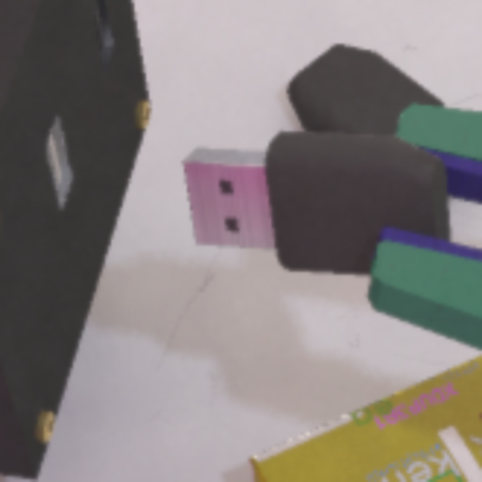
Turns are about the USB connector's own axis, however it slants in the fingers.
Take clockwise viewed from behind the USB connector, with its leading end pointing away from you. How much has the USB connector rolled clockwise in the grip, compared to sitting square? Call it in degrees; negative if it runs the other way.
27
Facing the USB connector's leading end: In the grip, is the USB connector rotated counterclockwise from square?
Yes
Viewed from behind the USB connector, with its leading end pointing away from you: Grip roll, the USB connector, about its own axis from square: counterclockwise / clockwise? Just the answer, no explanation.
Clockwise
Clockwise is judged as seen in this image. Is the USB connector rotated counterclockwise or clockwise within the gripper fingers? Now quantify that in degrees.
Clockwise, 27 degrees
